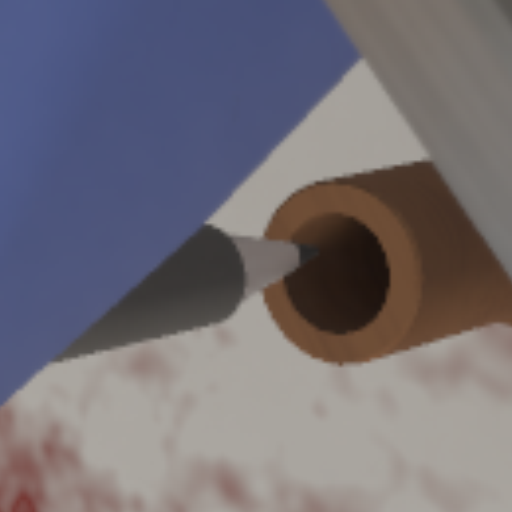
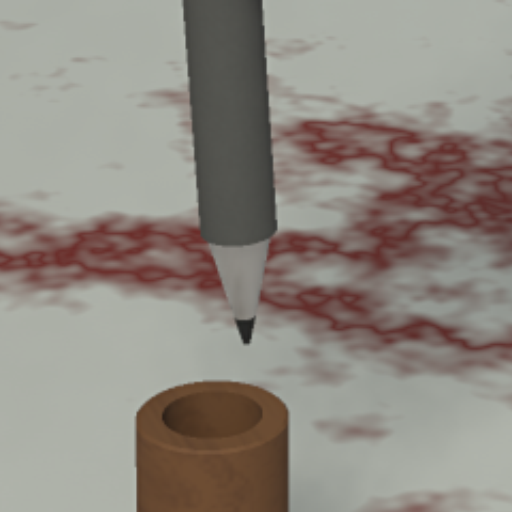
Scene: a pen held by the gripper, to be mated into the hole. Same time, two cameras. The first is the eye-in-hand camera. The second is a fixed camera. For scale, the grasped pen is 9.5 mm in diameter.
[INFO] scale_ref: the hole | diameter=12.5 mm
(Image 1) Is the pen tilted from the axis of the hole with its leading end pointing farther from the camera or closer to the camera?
closer
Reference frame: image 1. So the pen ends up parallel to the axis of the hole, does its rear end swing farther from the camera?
no
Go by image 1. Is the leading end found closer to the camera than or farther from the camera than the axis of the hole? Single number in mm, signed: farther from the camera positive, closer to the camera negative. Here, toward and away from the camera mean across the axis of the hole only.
-4.4
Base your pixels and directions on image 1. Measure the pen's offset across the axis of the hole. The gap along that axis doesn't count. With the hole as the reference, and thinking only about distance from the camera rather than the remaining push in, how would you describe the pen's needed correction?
Further from the camera
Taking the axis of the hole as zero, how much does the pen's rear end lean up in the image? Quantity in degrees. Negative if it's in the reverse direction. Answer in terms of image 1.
1
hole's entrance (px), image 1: (334, 273)
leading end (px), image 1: (314, 250)
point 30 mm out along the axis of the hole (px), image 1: (140, 322)
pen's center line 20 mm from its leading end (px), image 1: (170, 282)
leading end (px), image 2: (246, 342)
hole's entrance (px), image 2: (212, 414)
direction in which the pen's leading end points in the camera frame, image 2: [0.01, 0.94, 0.34]
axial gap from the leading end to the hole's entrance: 8.5 mm
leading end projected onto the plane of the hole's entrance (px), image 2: (247, 402)
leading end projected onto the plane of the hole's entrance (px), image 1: (365, 238)
